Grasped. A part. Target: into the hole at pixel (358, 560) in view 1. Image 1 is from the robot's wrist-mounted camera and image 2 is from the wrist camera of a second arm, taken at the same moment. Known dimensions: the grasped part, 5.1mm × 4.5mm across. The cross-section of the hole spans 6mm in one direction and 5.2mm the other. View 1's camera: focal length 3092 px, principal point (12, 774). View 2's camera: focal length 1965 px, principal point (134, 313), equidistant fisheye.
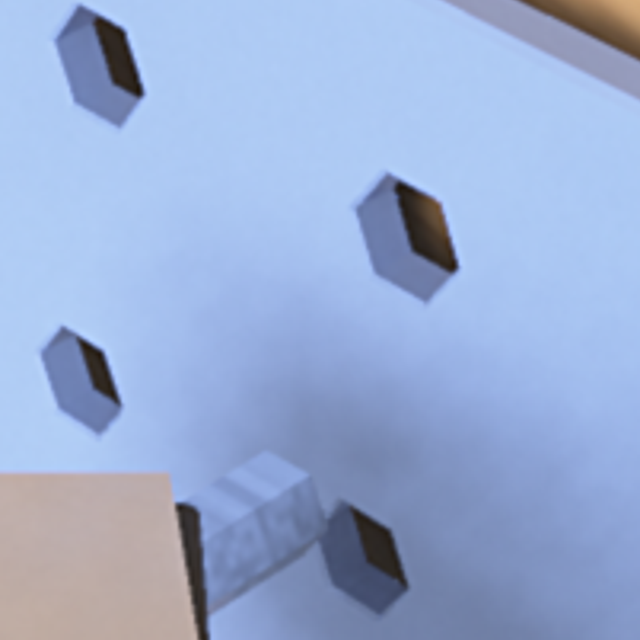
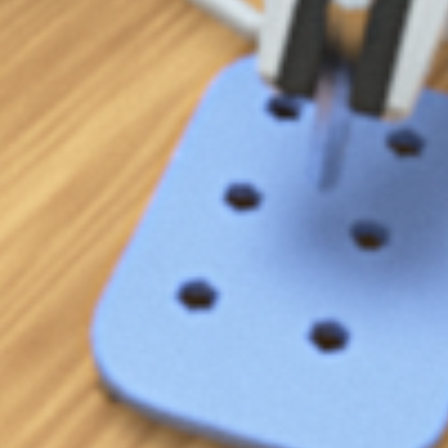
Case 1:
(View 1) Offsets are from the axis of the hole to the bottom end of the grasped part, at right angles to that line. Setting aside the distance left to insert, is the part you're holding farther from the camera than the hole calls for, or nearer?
Nearer

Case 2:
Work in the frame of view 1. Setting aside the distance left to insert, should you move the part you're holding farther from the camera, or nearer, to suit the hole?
Farther

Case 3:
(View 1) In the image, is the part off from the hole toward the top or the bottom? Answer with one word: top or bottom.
top
